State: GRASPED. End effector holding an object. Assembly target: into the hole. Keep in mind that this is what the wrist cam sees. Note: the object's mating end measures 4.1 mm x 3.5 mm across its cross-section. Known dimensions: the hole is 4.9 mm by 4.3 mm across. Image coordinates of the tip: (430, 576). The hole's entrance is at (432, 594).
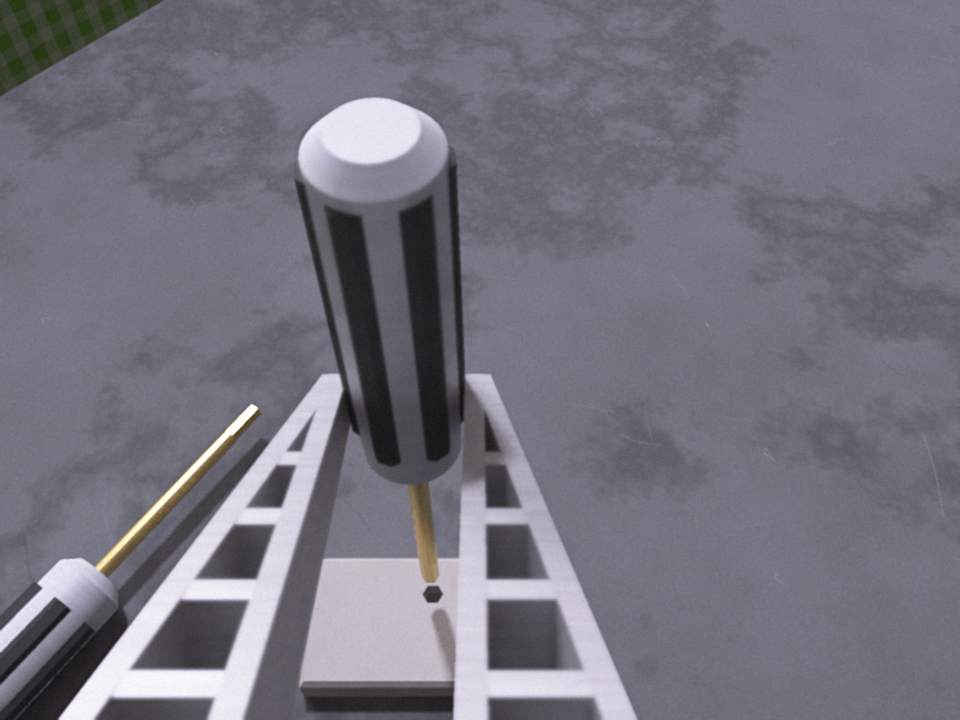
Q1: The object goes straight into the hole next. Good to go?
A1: Yes. It's lined up and straight, so push it straight in.
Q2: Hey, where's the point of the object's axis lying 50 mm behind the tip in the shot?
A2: (415, 464)
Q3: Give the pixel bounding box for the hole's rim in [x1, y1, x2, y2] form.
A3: [422, 585, 442, 602]
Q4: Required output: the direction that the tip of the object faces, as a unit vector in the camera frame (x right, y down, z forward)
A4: [0.01, 0.59, 0.81]
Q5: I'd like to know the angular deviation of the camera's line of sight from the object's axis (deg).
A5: 23.4°
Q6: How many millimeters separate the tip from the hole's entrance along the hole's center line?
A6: 10.4 mm
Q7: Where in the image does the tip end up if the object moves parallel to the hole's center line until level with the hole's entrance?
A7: (432, 593)
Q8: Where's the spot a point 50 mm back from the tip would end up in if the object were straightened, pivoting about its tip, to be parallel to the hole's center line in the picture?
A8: (417, 464)
